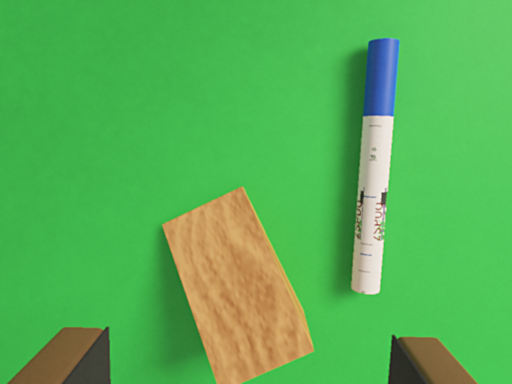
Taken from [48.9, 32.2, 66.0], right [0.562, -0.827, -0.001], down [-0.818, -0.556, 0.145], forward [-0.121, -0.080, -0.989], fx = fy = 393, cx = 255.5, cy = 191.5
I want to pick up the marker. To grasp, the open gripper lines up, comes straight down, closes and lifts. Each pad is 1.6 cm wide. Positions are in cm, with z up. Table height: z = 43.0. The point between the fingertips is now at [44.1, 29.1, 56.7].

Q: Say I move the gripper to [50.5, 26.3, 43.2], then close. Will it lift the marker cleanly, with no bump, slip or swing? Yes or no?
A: Yes

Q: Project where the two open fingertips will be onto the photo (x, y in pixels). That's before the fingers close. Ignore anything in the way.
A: [295, 166] and [417, 169]

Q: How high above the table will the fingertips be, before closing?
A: 0.2 cm

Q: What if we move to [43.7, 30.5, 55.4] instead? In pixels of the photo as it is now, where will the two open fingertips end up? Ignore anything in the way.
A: [79, 316] and [327, 323]

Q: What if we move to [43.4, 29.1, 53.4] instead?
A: [136, 315] and [344, 321]

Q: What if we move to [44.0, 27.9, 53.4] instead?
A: [176, 322] and [384, 328]

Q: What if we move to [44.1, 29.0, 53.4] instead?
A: [150, 302] and [360, 308]
